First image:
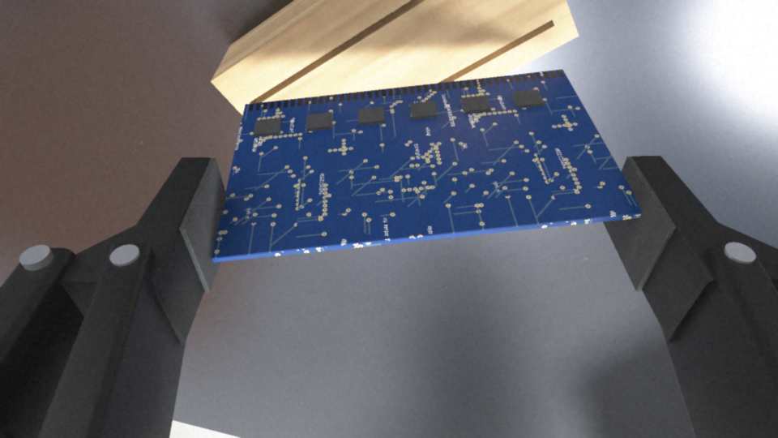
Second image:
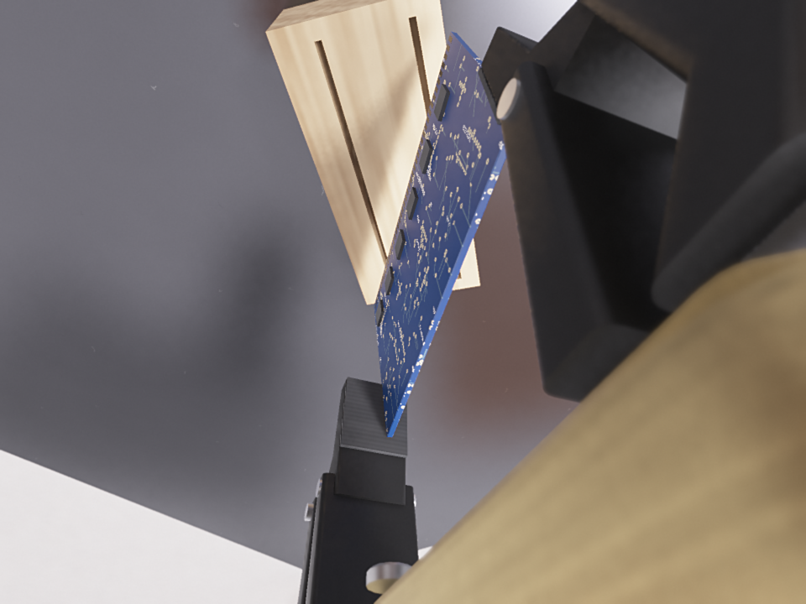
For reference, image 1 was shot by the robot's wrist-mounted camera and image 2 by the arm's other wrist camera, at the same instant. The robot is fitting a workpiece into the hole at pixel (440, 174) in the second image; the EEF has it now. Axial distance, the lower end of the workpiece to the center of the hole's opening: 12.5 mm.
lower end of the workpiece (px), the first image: (403, 88)
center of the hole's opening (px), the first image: (414, 98)
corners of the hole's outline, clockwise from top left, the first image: (304, 156), (546, 23), (548, 29), (307, 160)
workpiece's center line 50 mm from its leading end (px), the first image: (423, 217)
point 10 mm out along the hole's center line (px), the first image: (416, 115)
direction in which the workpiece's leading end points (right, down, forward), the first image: [-0.07, -0.74, 0.67]
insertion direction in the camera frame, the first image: [-0.01, -0.68, 0.73]
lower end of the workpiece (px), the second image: (407, 195)
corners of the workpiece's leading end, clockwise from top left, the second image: (447, 41), (453, 42), (379, 301), (375, 300)
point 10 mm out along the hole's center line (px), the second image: (442, 189)
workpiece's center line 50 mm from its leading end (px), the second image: (433, 301)
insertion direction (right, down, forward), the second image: [-0.01, -0.68, 0.73]
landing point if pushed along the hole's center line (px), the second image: (406, 176)
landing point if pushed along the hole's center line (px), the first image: (402, 68)
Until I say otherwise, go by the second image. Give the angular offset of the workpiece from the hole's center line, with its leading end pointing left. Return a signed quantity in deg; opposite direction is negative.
6
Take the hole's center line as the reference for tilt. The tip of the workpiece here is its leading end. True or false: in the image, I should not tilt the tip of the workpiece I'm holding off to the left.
True
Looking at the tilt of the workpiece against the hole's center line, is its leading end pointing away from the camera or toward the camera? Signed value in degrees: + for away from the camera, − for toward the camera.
1
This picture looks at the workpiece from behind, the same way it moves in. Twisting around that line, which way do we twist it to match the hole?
Counterclockwise.
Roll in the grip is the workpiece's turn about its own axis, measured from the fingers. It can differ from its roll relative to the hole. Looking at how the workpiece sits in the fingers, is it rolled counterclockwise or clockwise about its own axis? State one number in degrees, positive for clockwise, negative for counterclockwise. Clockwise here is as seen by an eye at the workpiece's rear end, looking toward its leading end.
-5
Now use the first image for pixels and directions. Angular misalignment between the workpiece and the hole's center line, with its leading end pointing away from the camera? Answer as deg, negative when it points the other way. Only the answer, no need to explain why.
-5
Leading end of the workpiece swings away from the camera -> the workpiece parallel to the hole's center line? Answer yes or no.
yes
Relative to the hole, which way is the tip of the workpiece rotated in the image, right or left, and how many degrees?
Left, 3 degrees
